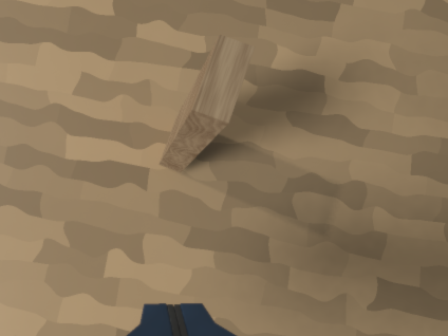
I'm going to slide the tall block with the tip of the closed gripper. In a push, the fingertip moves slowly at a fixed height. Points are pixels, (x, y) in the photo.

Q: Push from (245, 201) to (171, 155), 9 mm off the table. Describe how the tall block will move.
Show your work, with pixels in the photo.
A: In the photo, it goes mostly left.
The center of mass is at (195, 119). Projected to the push's height, it's at (181, 140).
The push's line passes below the center of mass.
Pushing left, below the center of mass, turns it clockwise.
Answer: It slides, and turns clockwise by about 60° (seen from above).
